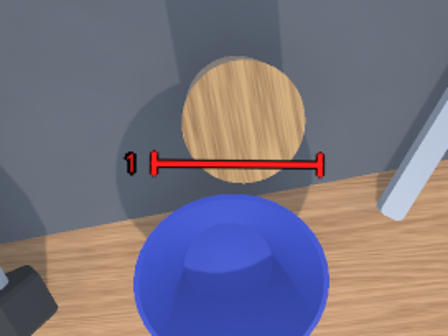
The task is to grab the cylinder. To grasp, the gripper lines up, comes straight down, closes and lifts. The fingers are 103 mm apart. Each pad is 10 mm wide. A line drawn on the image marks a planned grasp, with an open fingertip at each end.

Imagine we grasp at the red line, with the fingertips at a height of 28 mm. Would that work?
No.
